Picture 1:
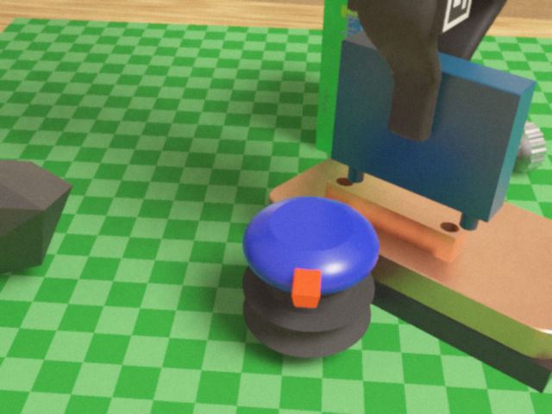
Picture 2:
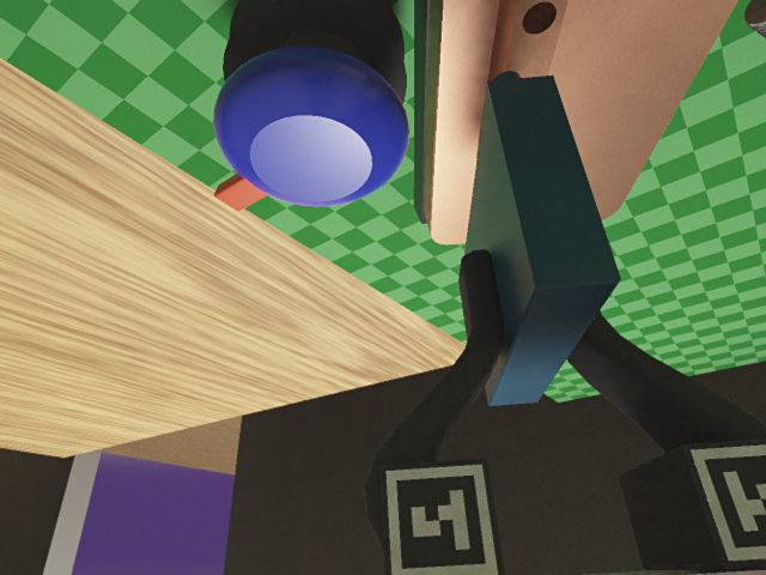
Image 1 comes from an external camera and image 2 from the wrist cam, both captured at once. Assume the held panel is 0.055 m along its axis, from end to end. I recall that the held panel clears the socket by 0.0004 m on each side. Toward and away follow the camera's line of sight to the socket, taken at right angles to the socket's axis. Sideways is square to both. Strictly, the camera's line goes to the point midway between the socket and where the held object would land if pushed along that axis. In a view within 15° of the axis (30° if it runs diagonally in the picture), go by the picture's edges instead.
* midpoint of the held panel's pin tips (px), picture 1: (409, 202)
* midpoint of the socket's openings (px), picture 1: (395, 203)
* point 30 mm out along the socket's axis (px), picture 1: (409, 132)
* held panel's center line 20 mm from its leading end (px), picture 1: (417, 154)
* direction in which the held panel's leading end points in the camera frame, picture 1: [-0.03, 0.81, 0.58]
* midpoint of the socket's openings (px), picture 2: (519, 106)
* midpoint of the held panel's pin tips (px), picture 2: (493, 157)
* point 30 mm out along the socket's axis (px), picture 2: (556, 199)
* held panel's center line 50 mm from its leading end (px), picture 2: (532, 336)
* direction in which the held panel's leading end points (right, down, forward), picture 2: [-0.05, -0.87, 0.49]
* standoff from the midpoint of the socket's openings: 7.5 mm
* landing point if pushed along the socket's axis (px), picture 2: (486, 136)
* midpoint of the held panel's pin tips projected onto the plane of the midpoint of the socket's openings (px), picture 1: (405, 219)
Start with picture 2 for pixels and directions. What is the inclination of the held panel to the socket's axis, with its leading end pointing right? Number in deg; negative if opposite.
5
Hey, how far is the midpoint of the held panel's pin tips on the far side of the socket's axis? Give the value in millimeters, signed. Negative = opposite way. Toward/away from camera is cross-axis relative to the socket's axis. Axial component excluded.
5.0
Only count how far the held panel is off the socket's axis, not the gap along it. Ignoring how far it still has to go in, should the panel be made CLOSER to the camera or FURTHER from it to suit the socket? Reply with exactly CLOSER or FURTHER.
CLOSER
